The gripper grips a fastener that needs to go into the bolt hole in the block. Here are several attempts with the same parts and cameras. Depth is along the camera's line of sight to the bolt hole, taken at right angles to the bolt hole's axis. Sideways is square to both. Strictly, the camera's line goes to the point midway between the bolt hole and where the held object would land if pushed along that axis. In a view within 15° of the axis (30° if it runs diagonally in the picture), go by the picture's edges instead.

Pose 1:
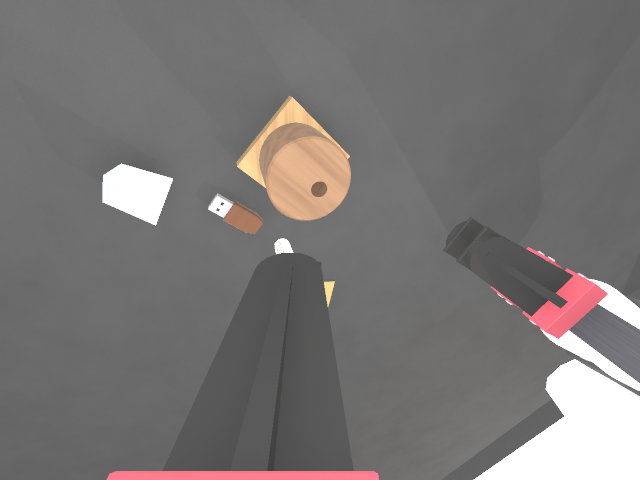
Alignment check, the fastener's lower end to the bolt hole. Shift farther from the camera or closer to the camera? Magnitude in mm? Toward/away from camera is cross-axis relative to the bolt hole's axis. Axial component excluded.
Closer, 8 mm

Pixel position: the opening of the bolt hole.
(319, 189)

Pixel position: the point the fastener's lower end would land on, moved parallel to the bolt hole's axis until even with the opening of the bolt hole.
(275, 223)

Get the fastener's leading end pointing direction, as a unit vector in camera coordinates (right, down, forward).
[-0.26, -0.44, 0.86]

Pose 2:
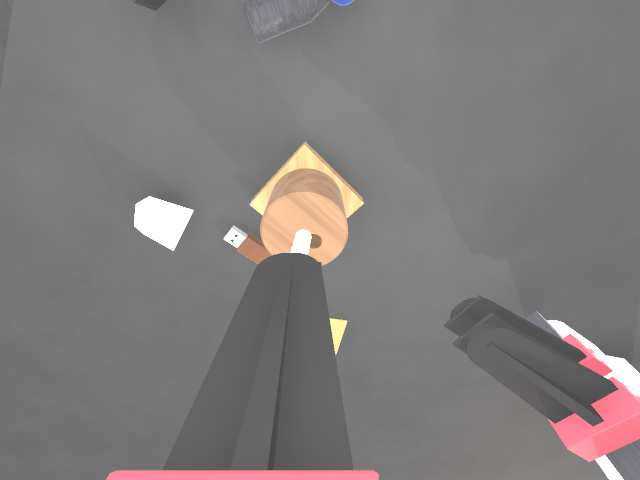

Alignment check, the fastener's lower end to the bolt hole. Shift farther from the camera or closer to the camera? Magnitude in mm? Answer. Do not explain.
Farther, 9 mm

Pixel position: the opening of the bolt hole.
(313, 241)

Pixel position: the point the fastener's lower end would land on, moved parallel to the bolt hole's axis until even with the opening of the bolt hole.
(304, 225)

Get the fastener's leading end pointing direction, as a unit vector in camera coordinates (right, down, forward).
[0.10, -0.57, 0.82]
